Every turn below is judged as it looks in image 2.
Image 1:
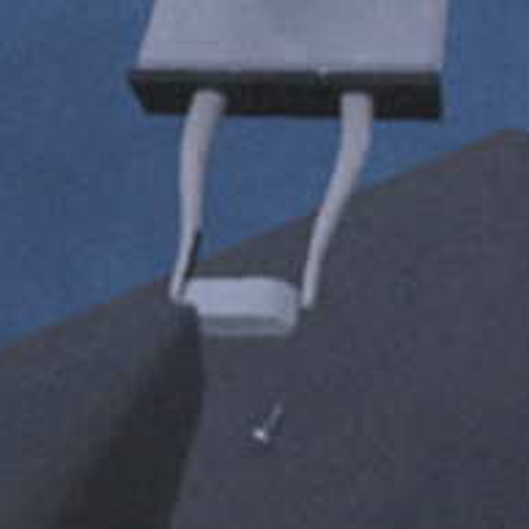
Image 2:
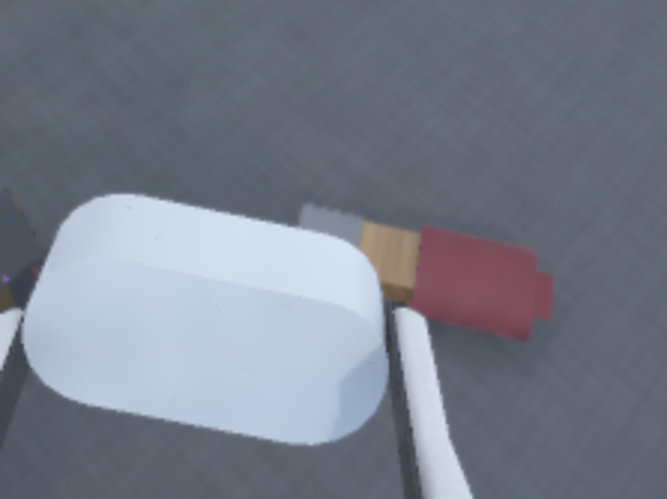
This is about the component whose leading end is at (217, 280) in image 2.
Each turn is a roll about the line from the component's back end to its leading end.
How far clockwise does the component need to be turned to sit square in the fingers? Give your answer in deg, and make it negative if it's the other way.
-13
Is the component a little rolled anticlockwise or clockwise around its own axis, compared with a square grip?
clockwise
